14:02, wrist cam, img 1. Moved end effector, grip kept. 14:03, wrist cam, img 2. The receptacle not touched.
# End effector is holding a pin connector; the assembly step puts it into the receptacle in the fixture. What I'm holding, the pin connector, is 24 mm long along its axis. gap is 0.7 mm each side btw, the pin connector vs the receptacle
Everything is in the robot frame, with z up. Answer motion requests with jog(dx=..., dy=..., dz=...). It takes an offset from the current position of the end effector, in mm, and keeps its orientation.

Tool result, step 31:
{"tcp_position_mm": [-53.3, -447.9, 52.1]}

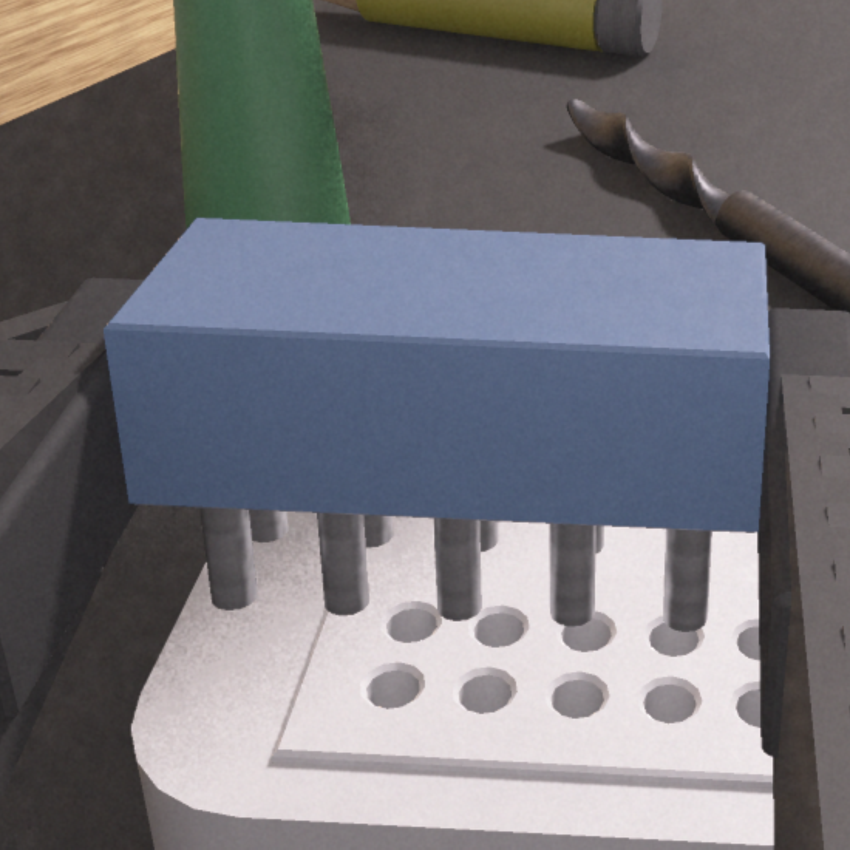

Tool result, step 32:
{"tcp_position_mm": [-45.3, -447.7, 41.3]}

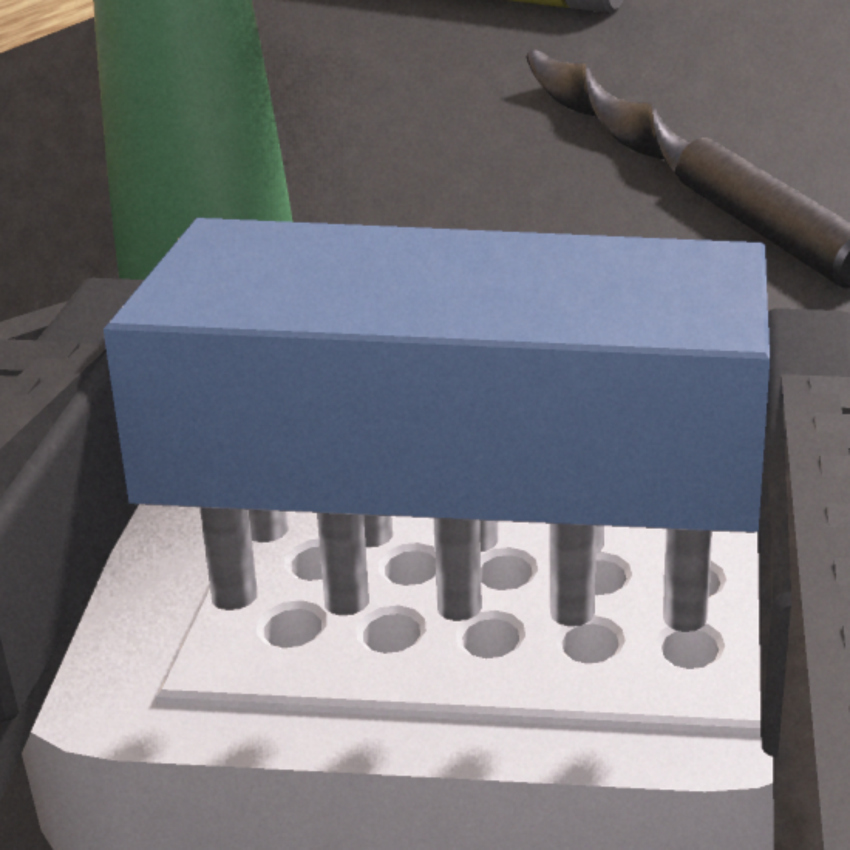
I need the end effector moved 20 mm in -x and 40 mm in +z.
jog(dx=-20.0, dy=0.0, dz=40.0)
